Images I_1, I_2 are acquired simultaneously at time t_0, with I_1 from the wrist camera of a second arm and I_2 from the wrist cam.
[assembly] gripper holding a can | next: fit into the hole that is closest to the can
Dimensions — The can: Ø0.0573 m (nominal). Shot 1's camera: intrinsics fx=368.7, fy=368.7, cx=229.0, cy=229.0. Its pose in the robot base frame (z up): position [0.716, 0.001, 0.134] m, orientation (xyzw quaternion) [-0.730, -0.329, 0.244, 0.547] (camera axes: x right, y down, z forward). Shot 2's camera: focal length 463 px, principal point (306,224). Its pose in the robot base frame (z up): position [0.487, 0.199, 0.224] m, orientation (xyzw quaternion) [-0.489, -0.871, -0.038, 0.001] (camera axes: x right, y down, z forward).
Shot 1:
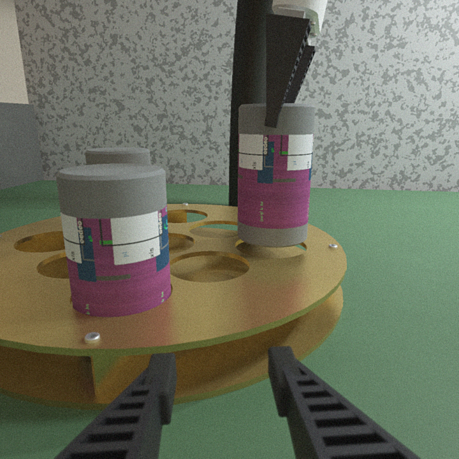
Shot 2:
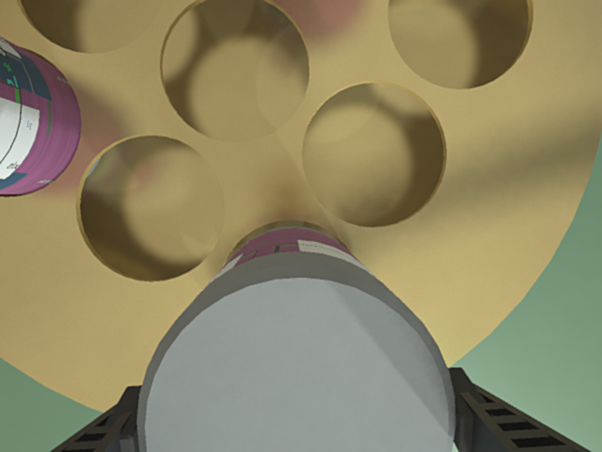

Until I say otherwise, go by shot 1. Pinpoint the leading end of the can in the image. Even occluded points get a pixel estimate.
(271,237)

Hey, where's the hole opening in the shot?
(270,245)

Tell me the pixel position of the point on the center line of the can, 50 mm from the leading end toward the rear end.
(274,177)

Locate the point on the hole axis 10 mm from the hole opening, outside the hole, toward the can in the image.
(271,233)

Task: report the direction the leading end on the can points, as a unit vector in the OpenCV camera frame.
[0.00, 0.96, 0.28]

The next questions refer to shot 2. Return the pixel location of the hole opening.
(290,292)

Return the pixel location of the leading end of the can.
(292,297)

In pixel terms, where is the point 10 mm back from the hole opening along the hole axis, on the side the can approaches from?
(290,297)

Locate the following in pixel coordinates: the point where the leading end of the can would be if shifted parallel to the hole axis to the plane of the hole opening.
(292,293)

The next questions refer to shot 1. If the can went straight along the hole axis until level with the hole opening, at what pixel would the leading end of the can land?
(271,245)

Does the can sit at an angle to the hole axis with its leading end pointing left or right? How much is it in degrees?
0.0°

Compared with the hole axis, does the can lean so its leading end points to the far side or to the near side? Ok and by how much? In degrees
Near side, 0.1°
